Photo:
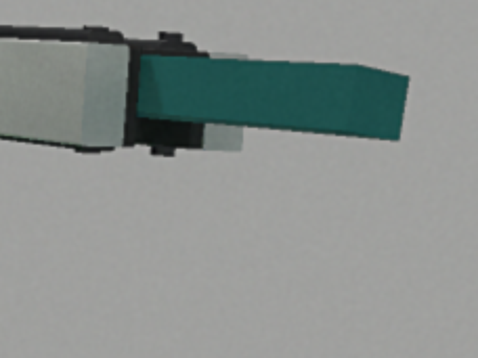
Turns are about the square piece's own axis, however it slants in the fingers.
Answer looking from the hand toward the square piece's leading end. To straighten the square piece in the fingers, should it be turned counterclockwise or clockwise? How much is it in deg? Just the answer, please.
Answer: 7 deg clockwise
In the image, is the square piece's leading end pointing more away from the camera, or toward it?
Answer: Toward
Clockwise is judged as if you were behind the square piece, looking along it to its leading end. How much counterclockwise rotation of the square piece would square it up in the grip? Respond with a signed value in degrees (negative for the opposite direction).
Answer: -7
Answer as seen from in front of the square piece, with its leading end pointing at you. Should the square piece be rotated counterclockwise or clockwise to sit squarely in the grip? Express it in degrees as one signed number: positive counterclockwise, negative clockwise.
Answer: +7
